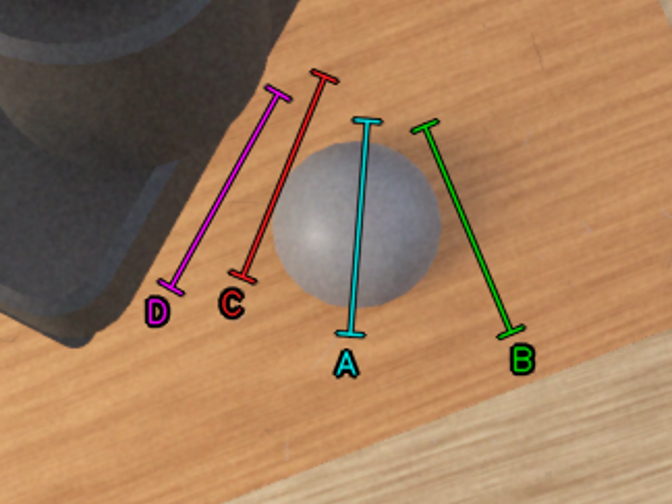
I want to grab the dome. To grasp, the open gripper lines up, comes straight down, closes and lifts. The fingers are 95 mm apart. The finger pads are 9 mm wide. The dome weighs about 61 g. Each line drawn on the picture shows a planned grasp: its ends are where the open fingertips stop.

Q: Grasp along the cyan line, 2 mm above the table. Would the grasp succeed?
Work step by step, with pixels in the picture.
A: Open fingertips: (350, 334) and (367, 121)
Way in: clear.
The fingers overlap it by 34 mm from their tips.
Width at the pads: 72 mm
Once gripped, the pads press on it about 5° from head-on.
Weight: about 61 g
Center of mass: (357, 217), 1 mm horizontally from the middle of where it's gripped
The pads can hold that.
Answer: Yes
